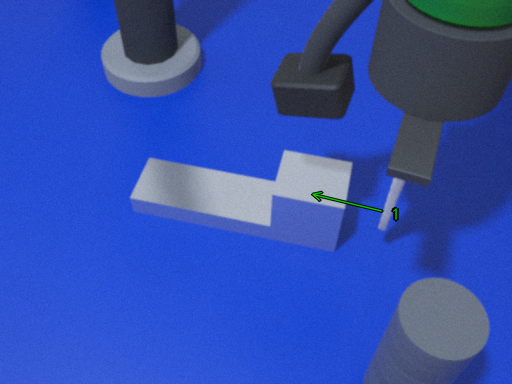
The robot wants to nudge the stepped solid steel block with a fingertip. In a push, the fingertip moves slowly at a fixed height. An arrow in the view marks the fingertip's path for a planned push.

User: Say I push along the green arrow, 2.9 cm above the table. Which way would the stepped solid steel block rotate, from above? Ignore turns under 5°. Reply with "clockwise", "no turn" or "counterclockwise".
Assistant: no turn
